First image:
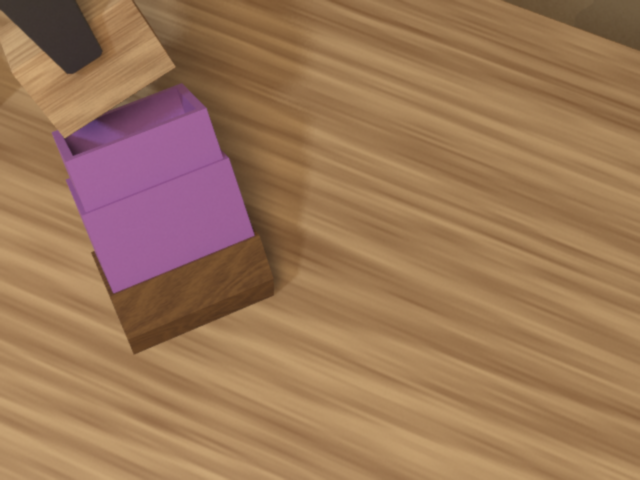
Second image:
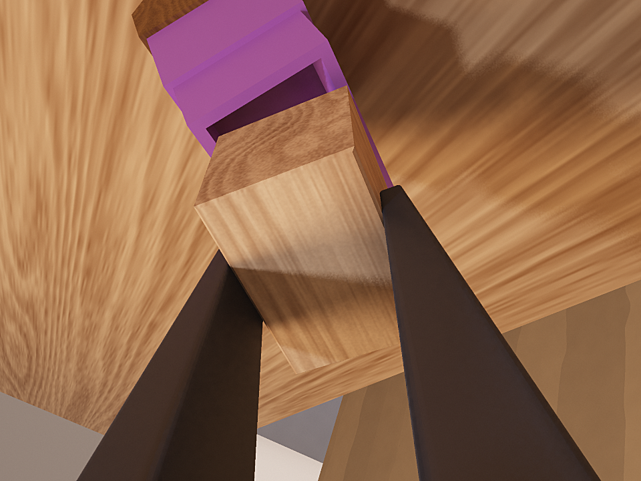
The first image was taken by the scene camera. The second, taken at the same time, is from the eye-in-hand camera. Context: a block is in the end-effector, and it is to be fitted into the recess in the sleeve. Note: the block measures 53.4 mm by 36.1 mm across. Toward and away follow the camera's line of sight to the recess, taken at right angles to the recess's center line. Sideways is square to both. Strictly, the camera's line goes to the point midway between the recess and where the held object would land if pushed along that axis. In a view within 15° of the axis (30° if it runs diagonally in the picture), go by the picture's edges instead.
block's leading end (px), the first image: (110, 82)
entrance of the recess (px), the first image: (126, 120)
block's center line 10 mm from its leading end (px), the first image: (97, 65)
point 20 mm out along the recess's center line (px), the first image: (110, 77)
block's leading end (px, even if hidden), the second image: (320, 194)
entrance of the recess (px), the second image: (303, 162)
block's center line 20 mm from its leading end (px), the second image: (321, 233)
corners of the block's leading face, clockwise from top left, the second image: (222, 136), (345, 87), (408, 246), (301, 282)
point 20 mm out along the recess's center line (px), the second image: (326, 199)
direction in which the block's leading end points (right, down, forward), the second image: [0.00, -0.54, 0.84]
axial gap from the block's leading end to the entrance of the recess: 18 mm
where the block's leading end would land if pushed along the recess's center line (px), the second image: (300, 161)
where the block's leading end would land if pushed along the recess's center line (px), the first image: (124, 121)

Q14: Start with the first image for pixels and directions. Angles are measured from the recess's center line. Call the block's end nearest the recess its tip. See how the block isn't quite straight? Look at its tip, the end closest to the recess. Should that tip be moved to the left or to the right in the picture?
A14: Left

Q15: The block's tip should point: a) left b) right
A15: a

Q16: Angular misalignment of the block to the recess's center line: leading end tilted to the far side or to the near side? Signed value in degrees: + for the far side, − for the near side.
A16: 16

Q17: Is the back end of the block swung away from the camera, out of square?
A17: No

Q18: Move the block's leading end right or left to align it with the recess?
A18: right

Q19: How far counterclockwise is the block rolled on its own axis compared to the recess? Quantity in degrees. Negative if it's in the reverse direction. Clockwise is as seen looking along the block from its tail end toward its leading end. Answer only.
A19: -3

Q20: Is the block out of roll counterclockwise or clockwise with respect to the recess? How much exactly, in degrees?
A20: clockwise, 3°

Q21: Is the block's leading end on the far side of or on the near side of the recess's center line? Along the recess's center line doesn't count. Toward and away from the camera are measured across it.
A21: near side

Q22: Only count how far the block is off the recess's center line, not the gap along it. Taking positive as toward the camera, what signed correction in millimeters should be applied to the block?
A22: -1 mm
